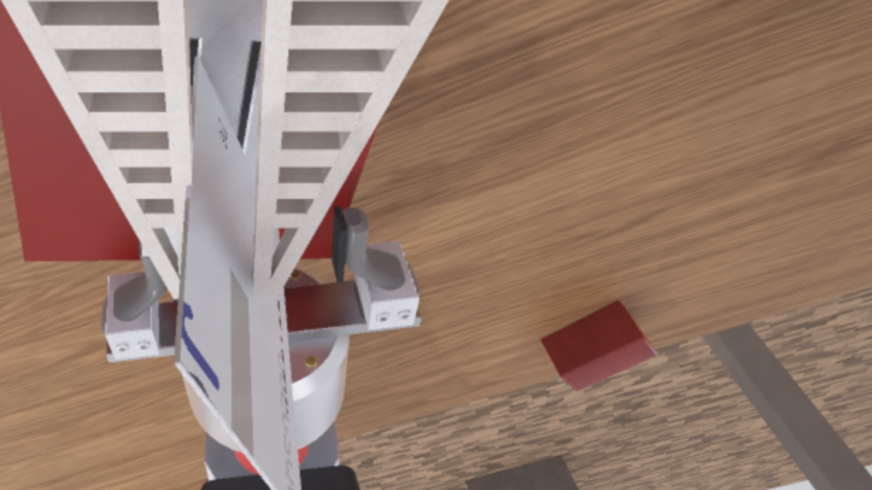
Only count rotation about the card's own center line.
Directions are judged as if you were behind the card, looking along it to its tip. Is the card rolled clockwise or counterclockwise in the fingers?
counterclockwise
